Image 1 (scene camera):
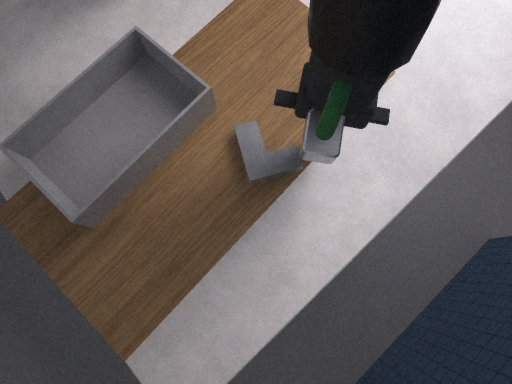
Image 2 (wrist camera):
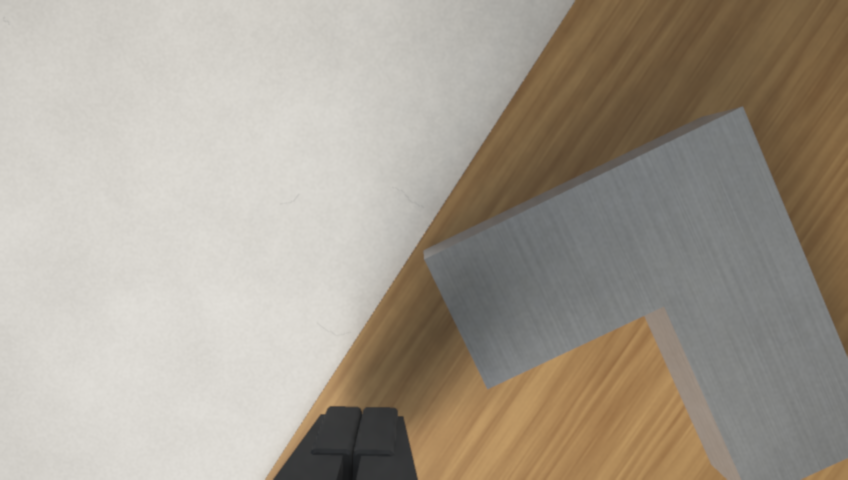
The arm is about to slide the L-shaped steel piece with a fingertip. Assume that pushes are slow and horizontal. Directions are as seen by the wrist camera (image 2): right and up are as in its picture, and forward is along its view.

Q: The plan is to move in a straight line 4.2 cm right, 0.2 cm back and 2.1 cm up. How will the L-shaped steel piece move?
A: It slides along with almost no turn.

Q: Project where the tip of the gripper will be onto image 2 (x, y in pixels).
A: (567, 336)

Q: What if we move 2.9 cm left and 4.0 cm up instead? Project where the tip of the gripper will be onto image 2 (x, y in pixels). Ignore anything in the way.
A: (221, 246)
